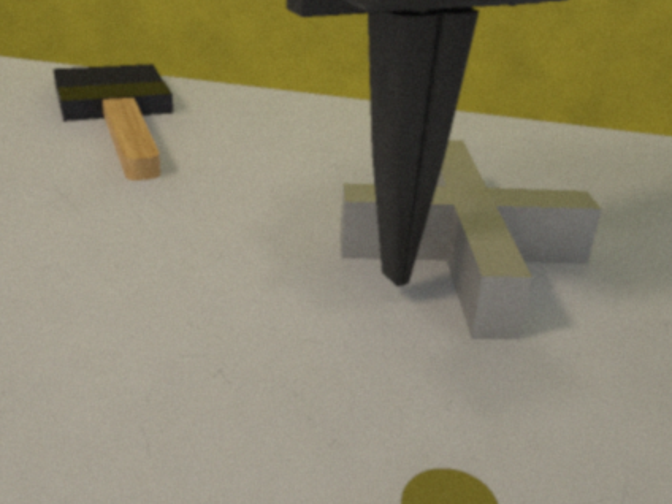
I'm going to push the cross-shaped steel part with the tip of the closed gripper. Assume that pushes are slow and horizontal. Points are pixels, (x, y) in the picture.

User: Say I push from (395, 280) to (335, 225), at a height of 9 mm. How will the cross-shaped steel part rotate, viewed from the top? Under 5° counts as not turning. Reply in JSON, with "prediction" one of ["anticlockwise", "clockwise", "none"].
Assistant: {"prediction": "clockwise"}
